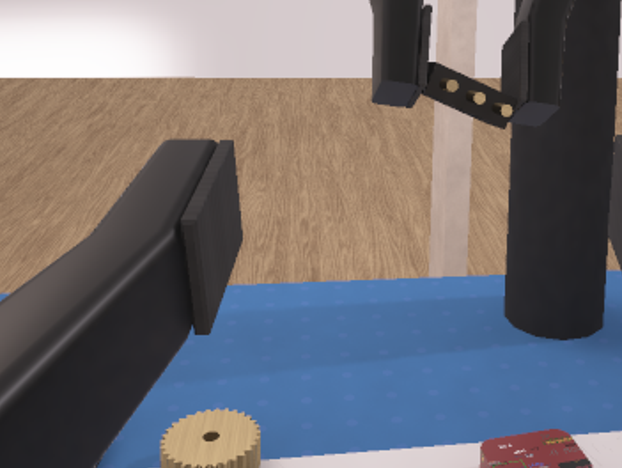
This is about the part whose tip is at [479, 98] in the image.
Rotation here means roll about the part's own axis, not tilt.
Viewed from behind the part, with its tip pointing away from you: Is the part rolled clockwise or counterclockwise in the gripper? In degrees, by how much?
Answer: counterclockwise, 16°
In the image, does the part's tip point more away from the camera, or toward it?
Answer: toward
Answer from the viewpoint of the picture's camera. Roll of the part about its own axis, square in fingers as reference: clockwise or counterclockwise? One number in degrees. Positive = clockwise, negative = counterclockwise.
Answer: 16
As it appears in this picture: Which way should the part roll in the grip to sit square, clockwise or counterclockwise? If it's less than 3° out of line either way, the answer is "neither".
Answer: counterclockwise
